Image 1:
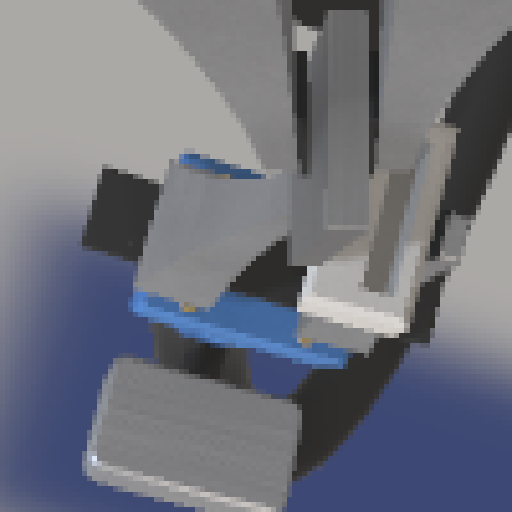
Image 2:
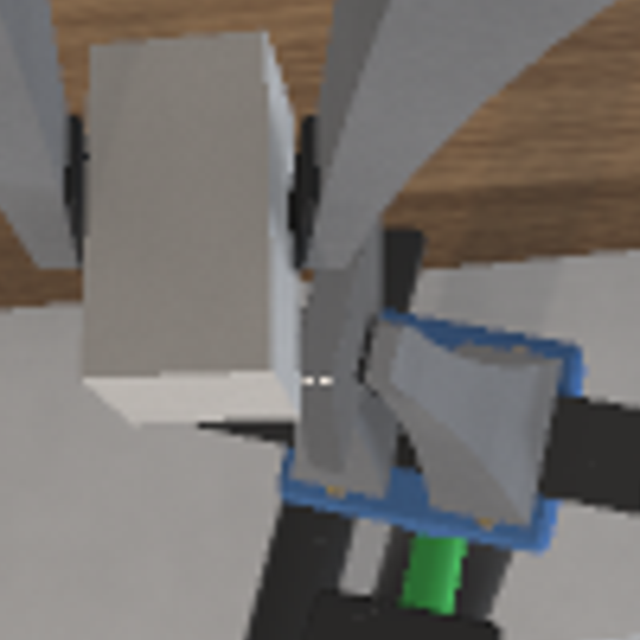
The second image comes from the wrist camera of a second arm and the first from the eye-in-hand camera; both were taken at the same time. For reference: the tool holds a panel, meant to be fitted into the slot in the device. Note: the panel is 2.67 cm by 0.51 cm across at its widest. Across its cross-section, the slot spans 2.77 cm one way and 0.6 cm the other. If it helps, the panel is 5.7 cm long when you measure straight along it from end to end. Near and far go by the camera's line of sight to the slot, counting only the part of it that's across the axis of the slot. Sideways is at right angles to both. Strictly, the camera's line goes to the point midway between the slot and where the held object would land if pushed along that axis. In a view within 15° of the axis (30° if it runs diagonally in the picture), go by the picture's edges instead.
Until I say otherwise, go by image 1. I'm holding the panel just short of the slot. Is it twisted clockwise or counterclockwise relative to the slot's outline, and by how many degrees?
Counterclockwise, 15 degrees.
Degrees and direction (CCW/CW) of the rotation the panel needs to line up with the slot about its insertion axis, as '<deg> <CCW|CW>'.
15 CW
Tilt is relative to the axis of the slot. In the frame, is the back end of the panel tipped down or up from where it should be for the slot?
down
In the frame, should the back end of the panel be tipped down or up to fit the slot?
up
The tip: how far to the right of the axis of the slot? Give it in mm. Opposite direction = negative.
-15.9
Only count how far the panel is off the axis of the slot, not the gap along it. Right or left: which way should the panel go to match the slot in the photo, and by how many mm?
Right, 15.9 mm
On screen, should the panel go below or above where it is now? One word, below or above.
below
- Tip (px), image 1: (305, 186)
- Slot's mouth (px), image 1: (397, 214)
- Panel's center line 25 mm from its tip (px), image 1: (320, 161)
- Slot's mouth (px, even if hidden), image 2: (193, 269)
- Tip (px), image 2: (336, 272)
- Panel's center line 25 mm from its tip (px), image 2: (341, 331)
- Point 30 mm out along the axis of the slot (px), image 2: (234, 334)
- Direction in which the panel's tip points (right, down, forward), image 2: [-0.12, -0.33, -0.94]
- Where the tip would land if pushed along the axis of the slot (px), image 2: (333, 263)
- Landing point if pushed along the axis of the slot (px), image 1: (304, 190)
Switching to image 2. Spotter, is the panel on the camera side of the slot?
Yes
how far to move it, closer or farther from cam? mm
farther, 6.6 mm
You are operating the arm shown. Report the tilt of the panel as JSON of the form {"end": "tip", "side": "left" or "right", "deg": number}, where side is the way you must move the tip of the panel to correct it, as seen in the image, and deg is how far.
{"end": "tip", "side": "left", "deg": 4}
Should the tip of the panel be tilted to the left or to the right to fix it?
The tip should be tilted to the left.
